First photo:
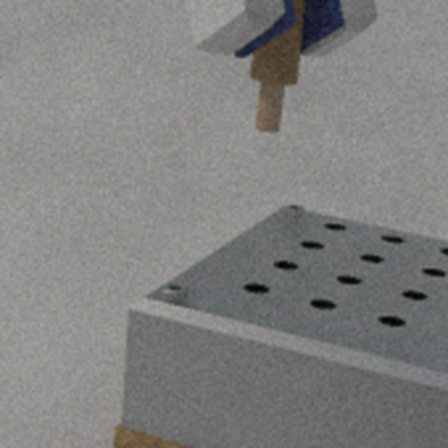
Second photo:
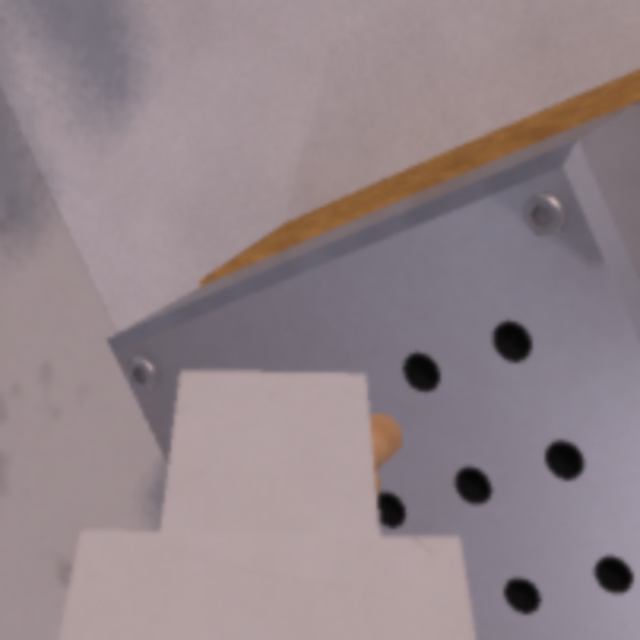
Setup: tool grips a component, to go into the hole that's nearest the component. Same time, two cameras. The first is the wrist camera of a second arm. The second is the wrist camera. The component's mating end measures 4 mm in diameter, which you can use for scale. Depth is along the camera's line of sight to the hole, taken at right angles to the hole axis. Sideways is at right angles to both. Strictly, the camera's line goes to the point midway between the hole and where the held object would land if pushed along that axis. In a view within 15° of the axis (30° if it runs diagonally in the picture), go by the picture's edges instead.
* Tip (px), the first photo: (267, 129)
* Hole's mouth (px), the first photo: (256, 288)
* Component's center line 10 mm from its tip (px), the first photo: (274, 67)
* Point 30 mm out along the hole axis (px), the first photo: (274, 115)
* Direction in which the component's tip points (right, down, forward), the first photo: [-0.13, 0.94, 0.33]
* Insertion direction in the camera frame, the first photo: [-0.10, 0.93, 0.36]
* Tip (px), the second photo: (383, 433)
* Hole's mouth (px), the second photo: (512, 341)
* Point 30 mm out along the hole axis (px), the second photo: (371, 455)
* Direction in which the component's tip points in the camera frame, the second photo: [0.54, -0.43, 0.72]
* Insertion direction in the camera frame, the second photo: [0.55, -0.40, 0.73]
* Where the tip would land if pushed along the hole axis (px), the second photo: (512, 331)
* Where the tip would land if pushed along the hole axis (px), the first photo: (251, 289)
